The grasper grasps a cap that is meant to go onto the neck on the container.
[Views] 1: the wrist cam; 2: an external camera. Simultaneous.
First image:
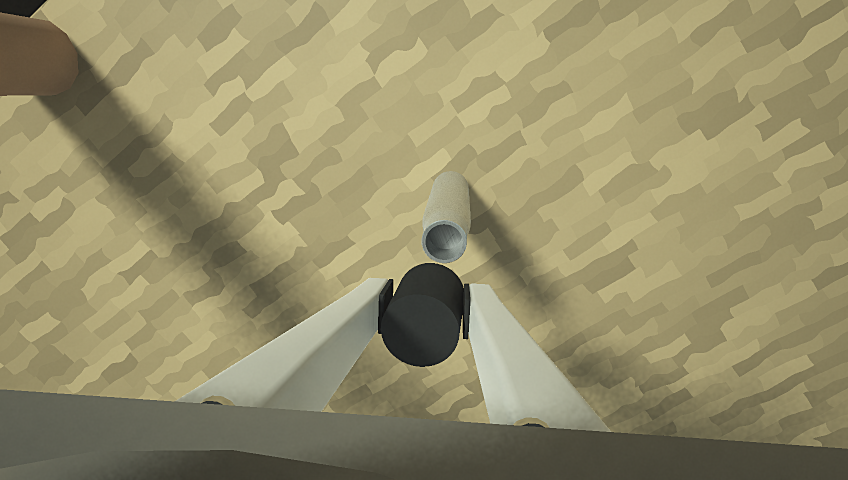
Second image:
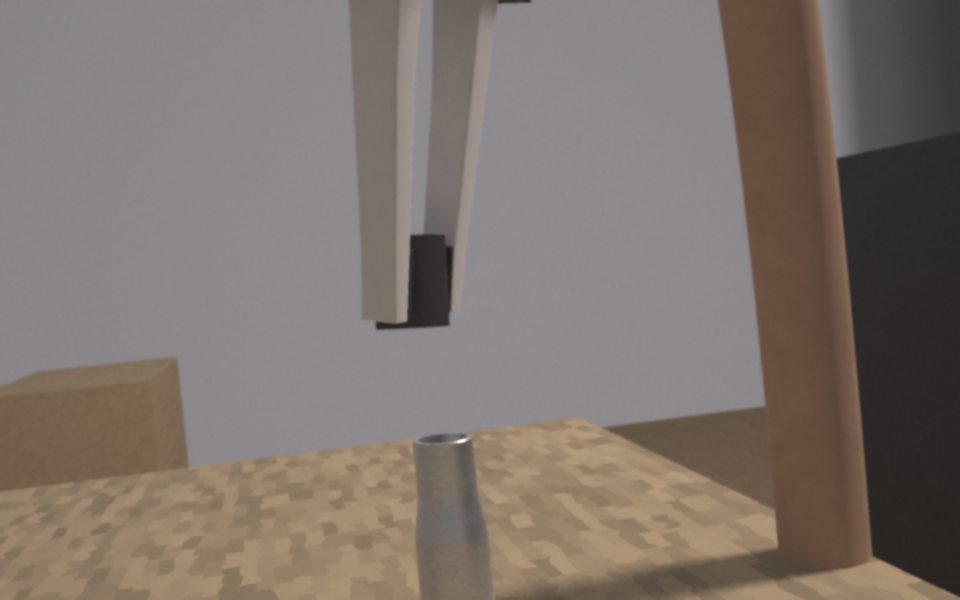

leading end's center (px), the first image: (431, 294)
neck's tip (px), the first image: (444, 242)
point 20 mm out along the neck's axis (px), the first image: (442, 258)
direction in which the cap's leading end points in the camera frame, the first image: [0.12, -0.27, 0.96]
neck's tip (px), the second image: (442, 438)
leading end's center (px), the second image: (413, 327)
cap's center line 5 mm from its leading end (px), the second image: (412, 311)
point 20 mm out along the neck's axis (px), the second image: (436, 372)
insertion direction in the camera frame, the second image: [0.09, 0.99, 0.04]
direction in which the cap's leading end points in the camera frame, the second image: [0.05, 1.00, 0.00]
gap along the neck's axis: 34 mm
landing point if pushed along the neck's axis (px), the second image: (423, 436)
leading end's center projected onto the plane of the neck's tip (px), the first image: (436, 260)

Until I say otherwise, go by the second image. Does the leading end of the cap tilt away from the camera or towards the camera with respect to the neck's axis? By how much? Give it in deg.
towards, 3°

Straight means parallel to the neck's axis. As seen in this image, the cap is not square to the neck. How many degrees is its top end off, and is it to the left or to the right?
3 degrees, to the right

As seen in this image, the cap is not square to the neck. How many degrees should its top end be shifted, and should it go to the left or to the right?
3 degrees, to the left

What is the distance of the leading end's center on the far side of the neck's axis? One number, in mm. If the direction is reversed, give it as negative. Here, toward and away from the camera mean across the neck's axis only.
+6

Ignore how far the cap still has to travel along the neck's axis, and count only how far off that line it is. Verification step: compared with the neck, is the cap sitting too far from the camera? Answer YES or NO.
YES
